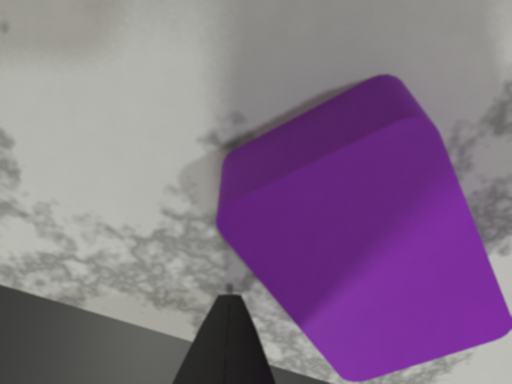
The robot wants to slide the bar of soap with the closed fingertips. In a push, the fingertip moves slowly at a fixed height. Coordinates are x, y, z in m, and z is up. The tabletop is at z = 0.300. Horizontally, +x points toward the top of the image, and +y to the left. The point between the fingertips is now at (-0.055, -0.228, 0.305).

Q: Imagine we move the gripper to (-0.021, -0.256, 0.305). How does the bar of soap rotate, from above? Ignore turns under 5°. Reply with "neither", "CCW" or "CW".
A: CW
